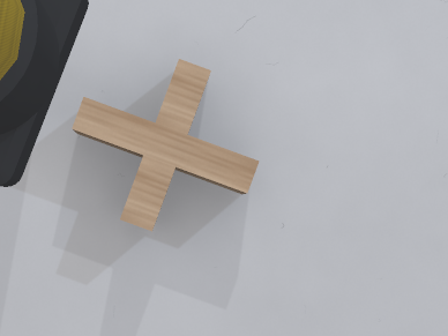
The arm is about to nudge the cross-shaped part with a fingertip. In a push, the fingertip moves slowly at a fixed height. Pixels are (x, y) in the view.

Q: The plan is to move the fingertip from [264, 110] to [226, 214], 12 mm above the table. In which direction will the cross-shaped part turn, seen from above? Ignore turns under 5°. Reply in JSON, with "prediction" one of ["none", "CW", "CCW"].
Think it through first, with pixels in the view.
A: In the view, it goes mostly down.
The center of mass is at [165, 147].
The push's line passes right of the center of mass.
Pushing down, right of the center of mass, turns it clockwise.
Answer: {"prediction": "CW"}
